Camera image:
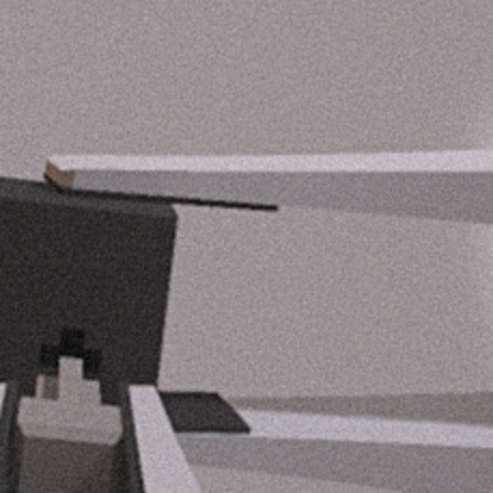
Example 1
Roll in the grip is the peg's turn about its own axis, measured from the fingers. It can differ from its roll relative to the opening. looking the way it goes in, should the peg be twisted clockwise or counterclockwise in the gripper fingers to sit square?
counterclockwise
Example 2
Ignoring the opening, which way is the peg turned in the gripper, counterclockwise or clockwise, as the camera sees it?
It's turned clockwise in the gripper.
